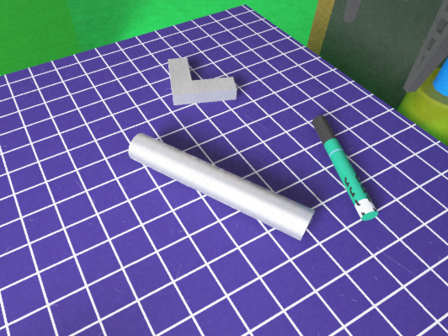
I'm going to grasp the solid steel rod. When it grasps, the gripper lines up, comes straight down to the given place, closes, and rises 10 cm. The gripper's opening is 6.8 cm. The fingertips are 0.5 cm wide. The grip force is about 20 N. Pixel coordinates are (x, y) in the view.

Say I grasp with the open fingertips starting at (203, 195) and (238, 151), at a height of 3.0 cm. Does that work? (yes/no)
no
